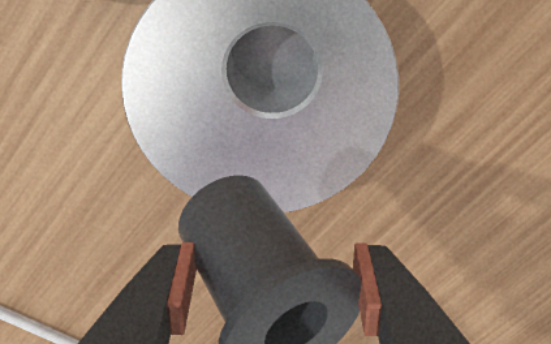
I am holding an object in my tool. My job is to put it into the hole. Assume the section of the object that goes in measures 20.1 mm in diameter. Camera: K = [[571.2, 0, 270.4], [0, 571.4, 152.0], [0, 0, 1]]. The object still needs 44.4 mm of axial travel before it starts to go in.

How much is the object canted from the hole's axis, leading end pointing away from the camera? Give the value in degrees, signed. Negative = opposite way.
-7
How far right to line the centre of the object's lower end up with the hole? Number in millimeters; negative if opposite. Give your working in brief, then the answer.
Leading end at (224, 215), hole at (272, 72)
Gap along the axis ≈ 44.4 mm
Pushed straight in, it lands at (237, 125)
Its miss has a component of 30.0 px left
Scale that way ≈ 3.73 px/mm
Offset = 30.0 / 3.73 = 8.0 mm
Answer: +8.0
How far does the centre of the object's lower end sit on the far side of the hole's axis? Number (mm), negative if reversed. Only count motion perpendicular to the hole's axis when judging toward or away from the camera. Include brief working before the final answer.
Leading end at (224, 215), hole at (272, 72)
Gap along the axis ≈ 44.4 mm
Pushed straight in, it lands at (237, 125)
Its miss has a component of 55.6 px farther from the camera
Scale that way ≈ 3.46 px/mm
Offset = 55.6 / 3.46 = 16.1 mm
Answer: +16.1
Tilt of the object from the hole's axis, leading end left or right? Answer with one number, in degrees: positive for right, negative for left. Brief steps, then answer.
Leading end at (224, 215)
30 mm back along its center line: (295, 325)
If it were straight, that would be at (209, 320)
The difference has a component of 86.8 px right
At about 6.11 px/mm, that's 86.8 / 6.11 = 14.2 mm
Its tail end leans asin(14.2 / 30) = 28° that way, so its leading end points left
Answer: -28
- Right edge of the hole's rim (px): (317, 76)
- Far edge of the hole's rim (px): (267, 114)
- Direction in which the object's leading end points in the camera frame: [-0.45, -0.54, 0.71]
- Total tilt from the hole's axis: 29°
